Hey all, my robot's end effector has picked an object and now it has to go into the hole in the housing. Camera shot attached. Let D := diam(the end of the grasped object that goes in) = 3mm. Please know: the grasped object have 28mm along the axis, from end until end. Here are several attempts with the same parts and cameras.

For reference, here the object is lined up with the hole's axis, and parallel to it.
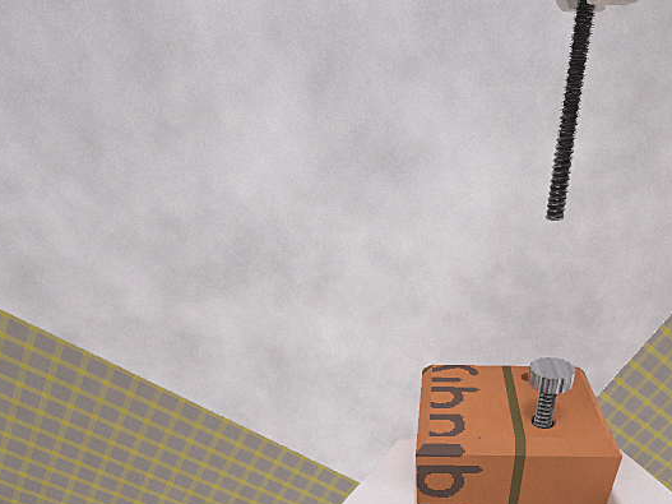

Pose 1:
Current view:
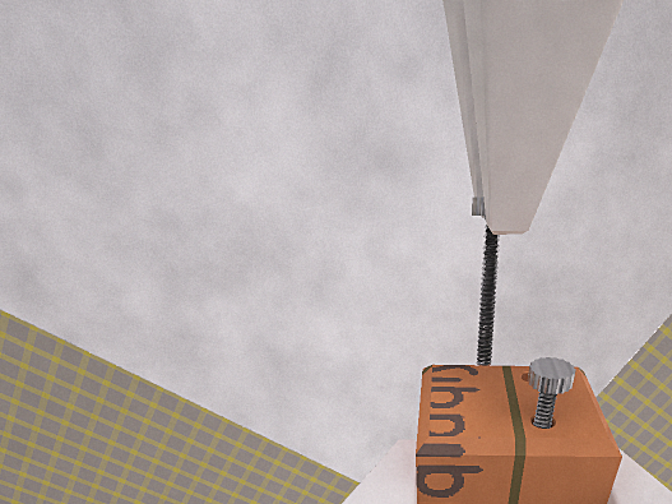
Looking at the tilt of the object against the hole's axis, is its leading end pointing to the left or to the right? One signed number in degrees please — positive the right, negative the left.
1
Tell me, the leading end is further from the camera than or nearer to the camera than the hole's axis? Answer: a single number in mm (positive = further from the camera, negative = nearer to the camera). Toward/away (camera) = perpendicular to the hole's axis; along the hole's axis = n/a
-2
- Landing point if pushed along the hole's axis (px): (482, 376)
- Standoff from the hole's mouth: 3 mm

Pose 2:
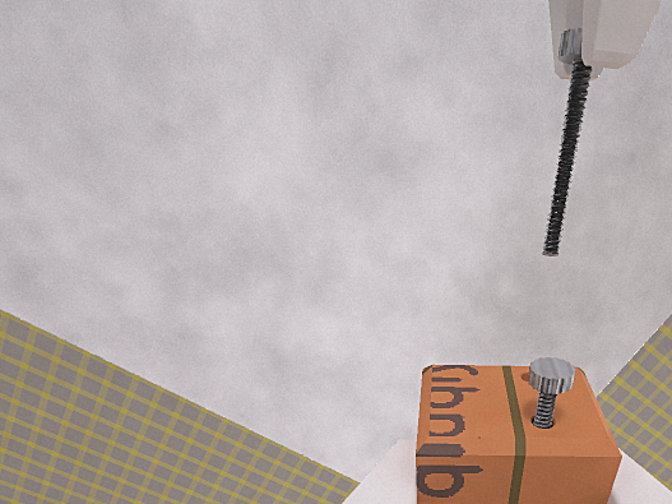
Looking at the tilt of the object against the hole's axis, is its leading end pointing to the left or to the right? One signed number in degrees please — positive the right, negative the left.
-1
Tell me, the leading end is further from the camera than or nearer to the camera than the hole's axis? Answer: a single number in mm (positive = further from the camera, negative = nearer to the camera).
1
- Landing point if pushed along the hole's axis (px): (532, 373)
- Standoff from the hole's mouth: 22 mm

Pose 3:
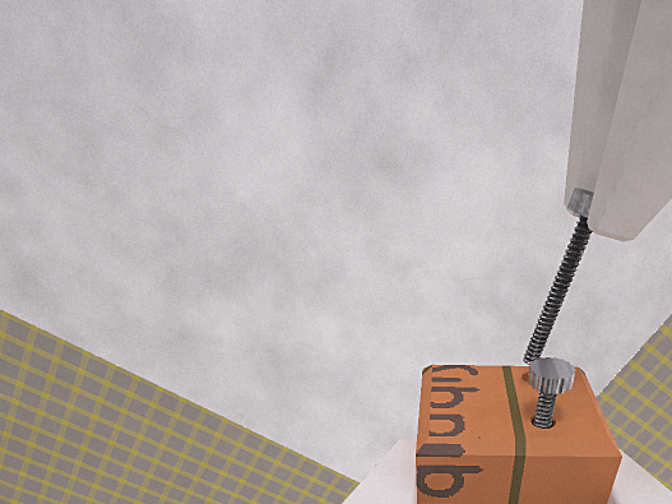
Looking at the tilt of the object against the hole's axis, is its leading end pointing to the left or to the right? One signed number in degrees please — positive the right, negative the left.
-13
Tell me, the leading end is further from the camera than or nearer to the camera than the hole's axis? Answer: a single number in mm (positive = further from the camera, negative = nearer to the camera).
-4
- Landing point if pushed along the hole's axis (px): (526, 385)
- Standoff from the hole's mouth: 5 mm

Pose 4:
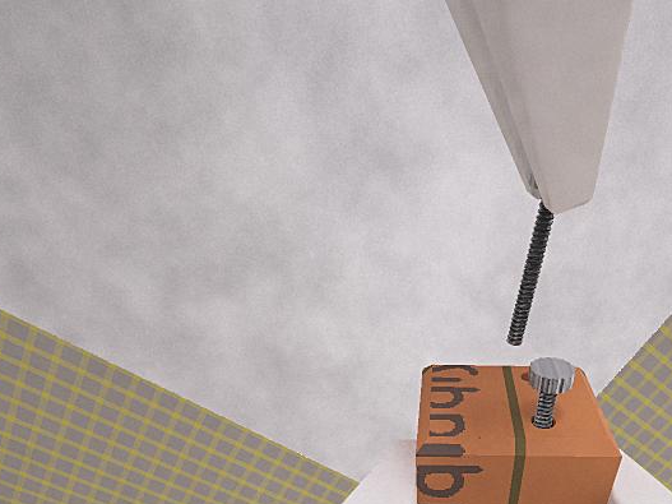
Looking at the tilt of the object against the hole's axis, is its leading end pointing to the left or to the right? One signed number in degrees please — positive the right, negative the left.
-7
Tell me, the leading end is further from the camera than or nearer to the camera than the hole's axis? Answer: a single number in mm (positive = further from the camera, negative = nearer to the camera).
-1
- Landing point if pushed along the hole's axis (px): (510, 376)
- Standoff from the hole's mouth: 7 mm

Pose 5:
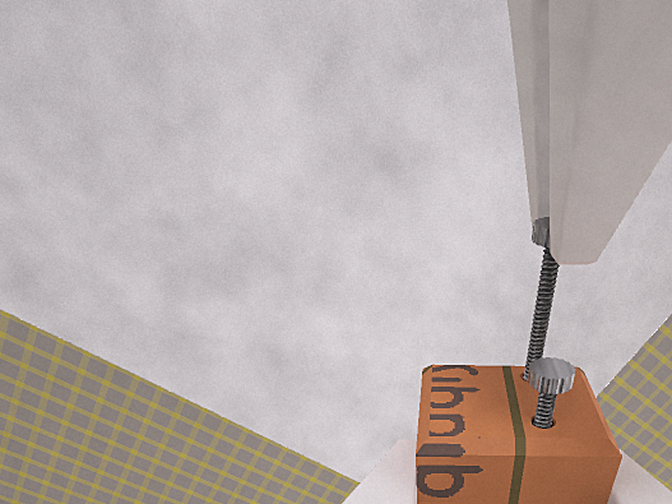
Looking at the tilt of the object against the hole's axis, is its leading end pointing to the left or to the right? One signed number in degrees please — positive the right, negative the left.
-1
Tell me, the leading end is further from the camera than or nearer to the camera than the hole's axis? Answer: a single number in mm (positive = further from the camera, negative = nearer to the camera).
-1
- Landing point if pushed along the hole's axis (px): (530, 379)
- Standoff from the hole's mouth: 0 mm

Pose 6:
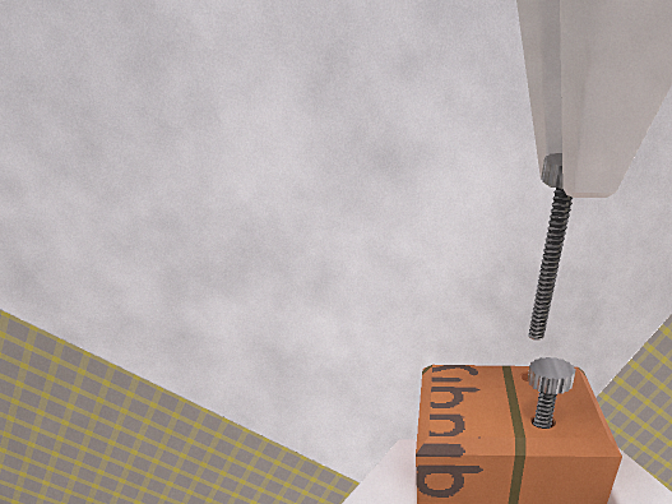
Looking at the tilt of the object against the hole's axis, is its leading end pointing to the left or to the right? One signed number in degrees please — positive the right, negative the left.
-2
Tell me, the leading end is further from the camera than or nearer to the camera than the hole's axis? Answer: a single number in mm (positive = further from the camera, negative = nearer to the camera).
-1
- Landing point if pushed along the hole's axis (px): (529, 379)
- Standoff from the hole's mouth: 9 mm

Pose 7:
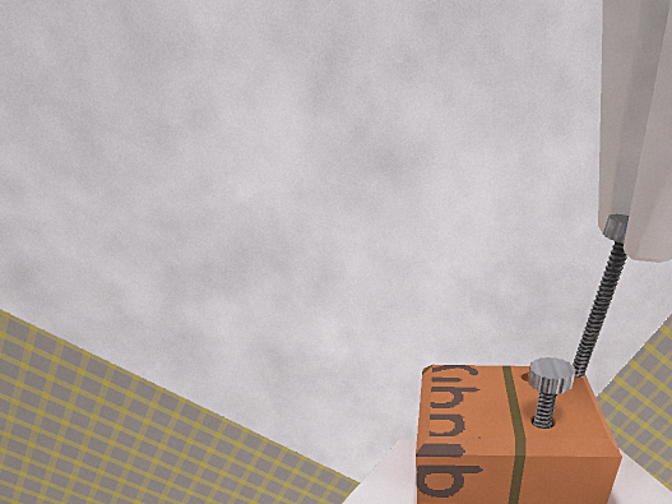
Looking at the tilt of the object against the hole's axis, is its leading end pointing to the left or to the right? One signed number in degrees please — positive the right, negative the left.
-6
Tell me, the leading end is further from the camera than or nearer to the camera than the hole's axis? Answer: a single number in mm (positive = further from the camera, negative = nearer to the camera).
3
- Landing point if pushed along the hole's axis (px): (576, 376)
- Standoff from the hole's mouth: 0 mm
